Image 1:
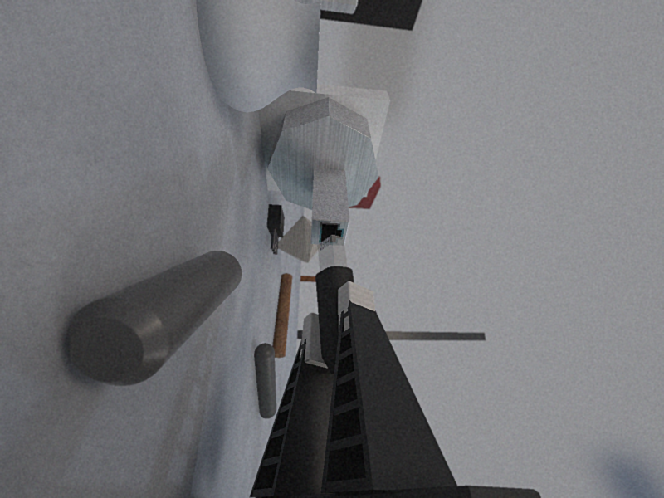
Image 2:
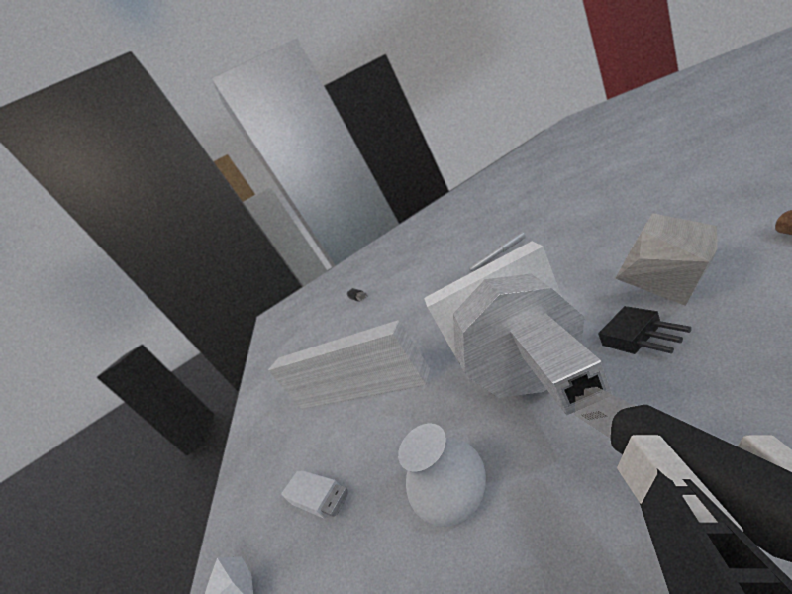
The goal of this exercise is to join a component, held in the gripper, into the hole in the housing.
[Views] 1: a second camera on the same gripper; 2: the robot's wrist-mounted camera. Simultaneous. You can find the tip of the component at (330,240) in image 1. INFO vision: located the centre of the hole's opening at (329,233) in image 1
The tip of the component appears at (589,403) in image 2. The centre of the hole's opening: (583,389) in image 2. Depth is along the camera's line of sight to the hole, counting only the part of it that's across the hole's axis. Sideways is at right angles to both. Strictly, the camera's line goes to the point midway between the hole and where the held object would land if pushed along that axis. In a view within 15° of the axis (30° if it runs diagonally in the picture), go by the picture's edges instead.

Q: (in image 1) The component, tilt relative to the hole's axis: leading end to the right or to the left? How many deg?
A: left, 5°

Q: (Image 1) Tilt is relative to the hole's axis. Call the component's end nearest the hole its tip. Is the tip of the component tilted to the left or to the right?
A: The tip is tilted to the left.

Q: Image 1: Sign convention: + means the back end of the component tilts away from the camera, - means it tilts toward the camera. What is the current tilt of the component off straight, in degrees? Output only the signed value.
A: +16

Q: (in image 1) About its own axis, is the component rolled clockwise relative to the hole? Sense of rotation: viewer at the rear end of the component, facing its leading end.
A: yes

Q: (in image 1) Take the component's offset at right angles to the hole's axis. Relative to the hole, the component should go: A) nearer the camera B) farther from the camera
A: B
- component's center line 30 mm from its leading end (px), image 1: (337,306)
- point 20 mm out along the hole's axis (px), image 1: (329,267)
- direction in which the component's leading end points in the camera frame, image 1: [-0.11, -0.92, 0.38]
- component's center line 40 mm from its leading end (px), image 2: (740,488)
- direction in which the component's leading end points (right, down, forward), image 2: [-0.24, -0.14, 0.96]
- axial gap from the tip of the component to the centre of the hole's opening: 6.2 mm
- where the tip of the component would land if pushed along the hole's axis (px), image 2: (578,391)
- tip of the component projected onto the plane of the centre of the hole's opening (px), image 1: (330,230)

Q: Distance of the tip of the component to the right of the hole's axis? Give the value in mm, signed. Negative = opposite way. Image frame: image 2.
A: -1.7

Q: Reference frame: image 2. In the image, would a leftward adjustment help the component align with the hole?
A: No
